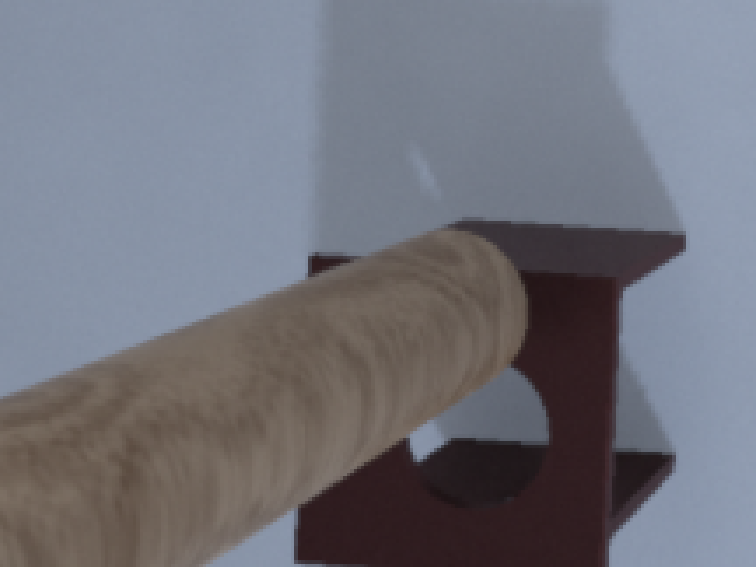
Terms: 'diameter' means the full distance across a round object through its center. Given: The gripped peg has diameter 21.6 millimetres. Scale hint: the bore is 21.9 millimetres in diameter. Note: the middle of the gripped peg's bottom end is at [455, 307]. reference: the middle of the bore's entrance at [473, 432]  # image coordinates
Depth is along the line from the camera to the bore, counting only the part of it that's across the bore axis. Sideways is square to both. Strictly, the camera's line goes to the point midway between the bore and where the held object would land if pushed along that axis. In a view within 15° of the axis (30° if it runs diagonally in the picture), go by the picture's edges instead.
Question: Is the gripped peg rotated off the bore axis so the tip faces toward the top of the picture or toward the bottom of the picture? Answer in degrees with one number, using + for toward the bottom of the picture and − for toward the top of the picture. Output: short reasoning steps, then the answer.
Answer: Tip at [455, 307]
50 mm back along its center line: [179, 448]
If it were straight, that would be at [177, 450]
The difference has a component of 0.2 px toward the top of the picture
At about 10.42 px/mm, that's 0.2 / 10.42 = 0.0 mm
Its back end leans asin(0.0 / 50) = 0° that way
So: 0

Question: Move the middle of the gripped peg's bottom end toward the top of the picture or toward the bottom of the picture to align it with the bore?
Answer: down

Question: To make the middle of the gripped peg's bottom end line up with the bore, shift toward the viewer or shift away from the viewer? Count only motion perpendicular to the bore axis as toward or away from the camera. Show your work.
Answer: Tip at [455, 307], bore at [473, 432]
Gap along the axis ≈ 11.3 mm
Pushed straight in, it lands at [498, 285]
Its miss has a component of 96.1 px toward the viewer
Scale that way ≈ 6.85 px/mm
Offset = 96.1 / 6.85 = 14.0 mm
So: away

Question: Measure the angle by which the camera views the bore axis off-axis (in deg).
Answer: 33
